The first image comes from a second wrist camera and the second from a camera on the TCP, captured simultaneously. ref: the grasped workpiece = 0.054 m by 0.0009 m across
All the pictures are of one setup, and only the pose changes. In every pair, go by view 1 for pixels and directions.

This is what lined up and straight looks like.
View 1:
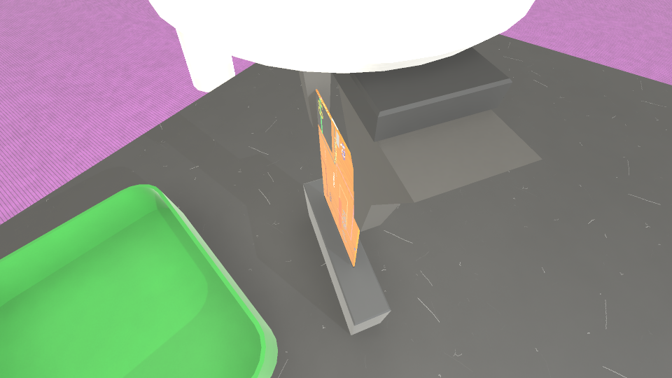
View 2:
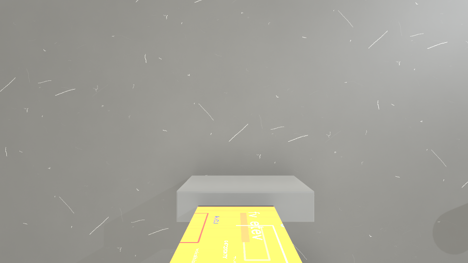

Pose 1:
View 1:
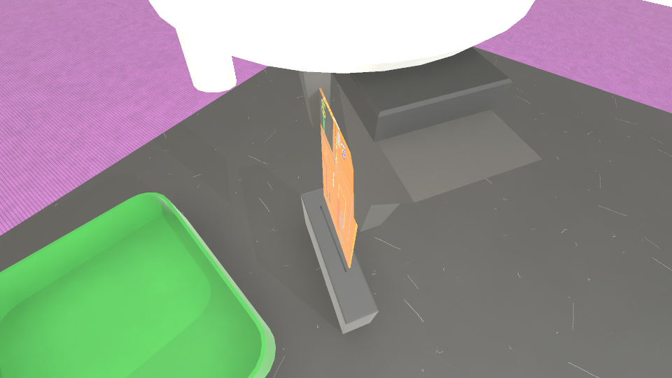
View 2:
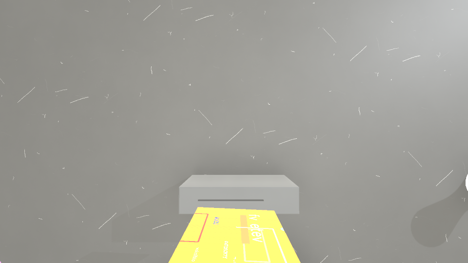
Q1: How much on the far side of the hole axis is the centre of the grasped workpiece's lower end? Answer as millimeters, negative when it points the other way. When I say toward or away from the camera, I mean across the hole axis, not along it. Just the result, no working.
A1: -3.7

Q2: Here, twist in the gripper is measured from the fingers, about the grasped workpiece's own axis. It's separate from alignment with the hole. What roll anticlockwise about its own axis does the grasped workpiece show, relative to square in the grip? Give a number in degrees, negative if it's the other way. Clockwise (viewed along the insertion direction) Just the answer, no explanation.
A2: -3

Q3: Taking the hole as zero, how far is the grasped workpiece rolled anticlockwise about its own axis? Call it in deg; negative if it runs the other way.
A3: -3

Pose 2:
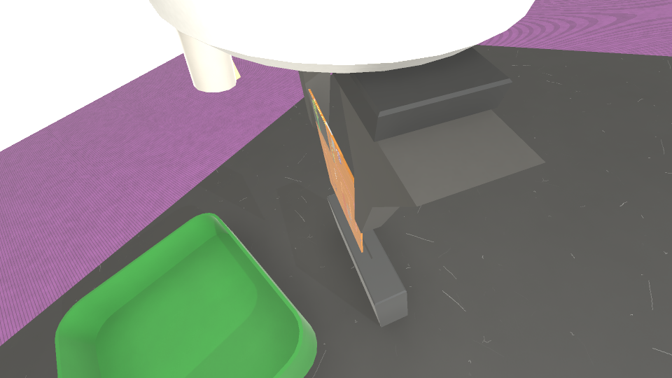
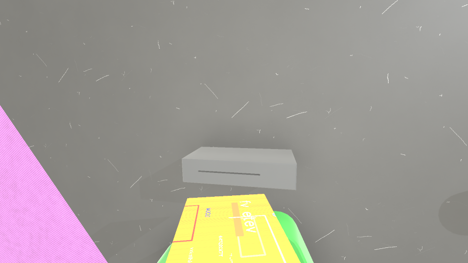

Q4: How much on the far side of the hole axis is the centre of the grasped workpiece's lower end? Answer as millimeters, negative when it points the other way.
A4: -6.5

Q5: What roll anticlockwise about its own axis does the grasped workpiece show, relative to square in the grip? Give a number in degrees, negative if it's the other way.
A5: 1

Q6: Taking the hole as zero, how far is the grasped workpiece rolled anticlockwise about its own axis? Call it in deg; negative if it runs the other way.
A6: 0

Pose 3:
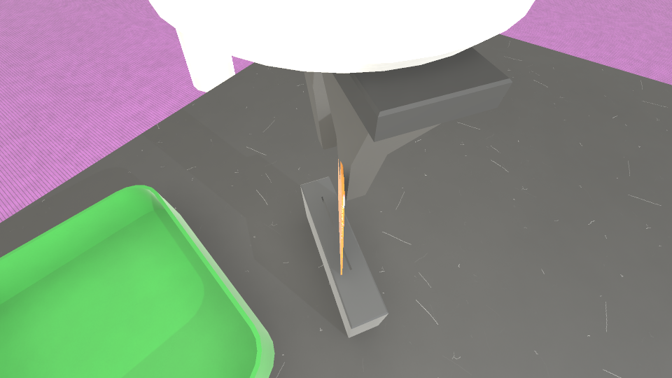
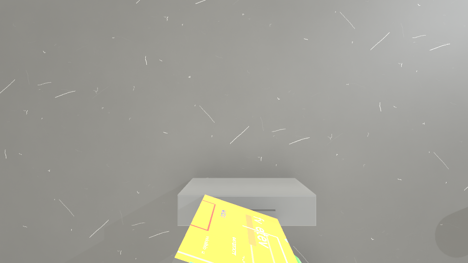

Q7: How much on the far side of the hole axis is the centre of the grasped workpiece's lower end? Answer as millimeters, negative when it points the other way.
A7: -1.7

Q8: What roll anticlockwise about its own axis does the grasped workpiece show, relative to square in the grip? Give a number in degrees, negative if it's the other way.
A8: -19

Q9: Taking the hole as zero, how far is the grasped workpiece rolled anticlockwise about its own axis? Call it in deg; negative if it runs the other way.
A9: -19

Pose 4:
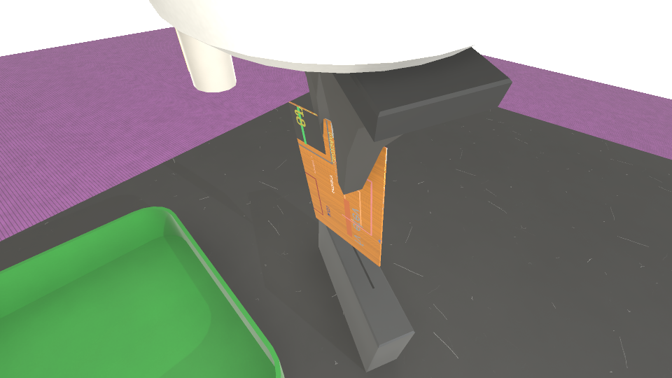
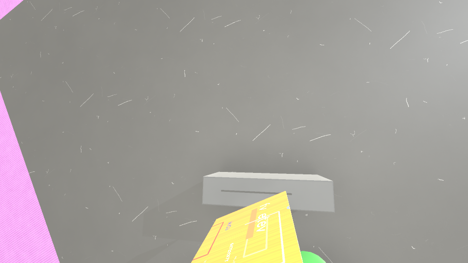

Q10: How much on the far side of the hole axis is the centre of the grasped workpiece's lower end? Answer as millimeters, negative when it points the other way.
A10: -1.3

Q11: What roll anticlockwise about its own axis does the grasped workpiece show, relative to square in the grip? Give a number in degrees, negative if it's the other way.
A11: 26

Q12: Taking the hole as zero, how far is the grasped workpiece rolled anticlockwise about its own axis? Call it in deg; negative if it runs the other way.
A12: 25
